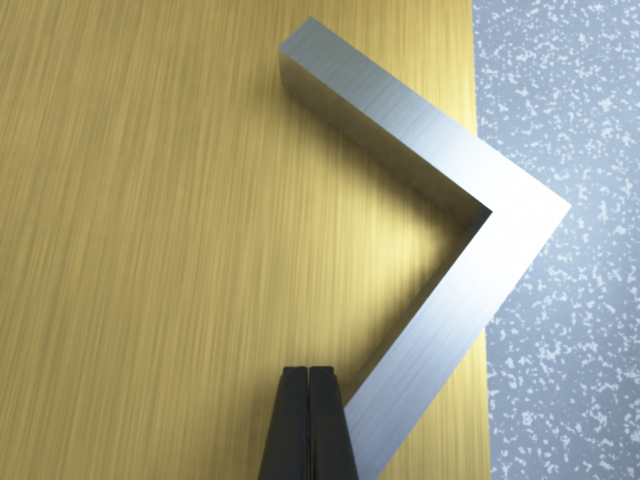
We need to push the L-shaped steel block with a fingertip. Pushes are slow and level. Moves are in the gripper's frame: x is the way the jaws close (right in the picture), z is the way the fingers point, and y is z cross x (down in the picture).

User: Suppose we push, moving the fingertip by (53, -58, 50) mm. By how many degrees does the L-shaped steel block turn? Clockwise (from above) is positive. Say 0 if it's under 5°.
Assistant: 0

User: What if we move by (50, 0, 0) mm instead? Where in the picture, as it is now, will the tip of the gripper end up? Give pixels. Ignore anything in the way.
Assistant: (490, 373)

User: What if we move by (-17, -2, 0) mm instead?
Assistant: (243, 369)
